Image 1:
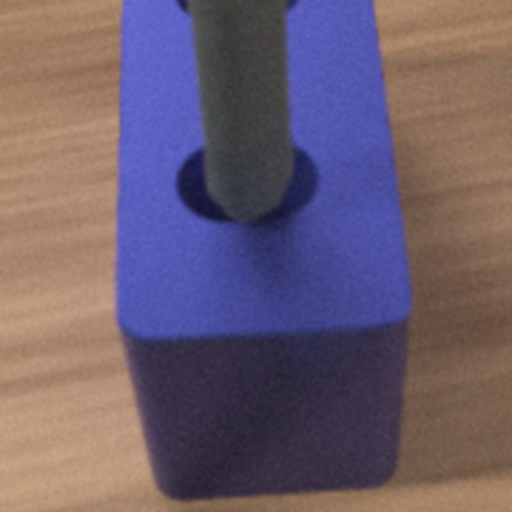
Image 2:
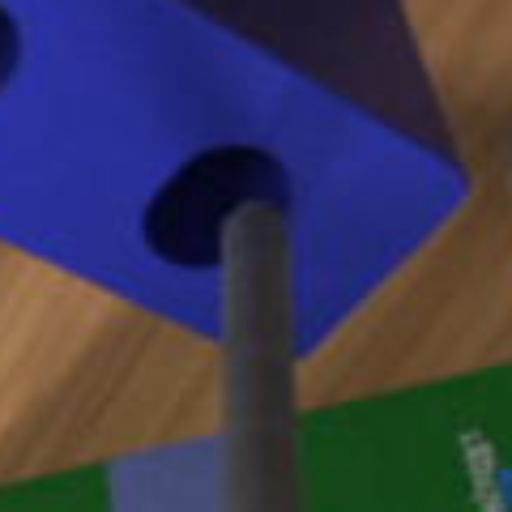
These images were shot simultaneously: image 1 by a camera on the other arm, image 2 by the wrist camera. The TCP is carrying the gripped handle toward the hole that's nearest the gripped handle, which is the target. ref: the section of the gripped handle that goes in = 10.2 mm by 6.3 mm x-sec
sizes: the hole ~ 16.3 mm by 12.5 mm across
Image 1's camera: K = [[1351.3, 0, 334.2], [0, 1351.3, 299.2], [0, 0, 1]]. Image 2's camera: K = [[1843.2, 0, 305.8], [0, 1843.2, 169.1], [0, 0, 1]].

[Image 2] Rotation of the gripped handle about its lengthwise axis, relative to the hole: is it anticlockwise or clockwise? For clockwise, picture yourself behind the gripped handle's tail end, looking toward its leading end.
Anticlockwise

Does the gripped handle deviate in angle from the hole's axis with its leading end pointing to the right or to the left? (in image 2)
Right

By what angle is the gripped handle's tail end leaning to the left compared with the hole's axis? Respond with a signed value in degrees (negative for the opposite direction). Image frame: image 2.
6.6

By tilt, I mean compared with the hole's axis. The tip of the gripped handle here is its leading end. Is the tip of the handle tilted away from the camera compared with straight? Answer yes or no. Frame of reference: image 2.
yes

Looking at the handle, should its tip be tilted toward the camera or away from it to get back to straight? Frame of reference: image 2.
toward

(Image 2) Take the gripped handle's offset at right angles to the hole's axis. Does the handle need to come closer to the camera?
Yes.

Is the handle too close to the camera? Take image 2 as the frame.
No.
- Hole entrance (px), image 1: (247, 179)
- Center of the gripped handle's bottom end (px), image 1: (253, 205)
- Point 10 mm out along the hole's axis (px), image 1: (242, 119)
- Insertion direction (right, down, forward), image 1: [0.00, 0.58, 0.82]
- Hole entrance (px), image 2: (217, 208)
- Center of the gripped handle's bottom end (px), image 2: (254, 225)
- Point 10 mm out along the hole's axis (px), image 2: (230, 275)
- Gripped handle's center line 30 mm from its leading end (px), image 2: (258, 426)
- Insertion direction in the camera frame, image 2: [-0.16, -0.62, 0.77]
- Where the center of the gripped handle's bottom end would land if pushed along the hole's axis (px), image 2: (253, 222)
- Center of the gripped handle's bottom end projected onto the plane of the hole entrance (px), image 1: (253, 208)

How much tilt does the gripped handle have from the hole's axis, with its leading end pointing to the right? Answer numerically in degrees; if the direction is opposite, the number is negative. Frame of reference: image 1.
0.0
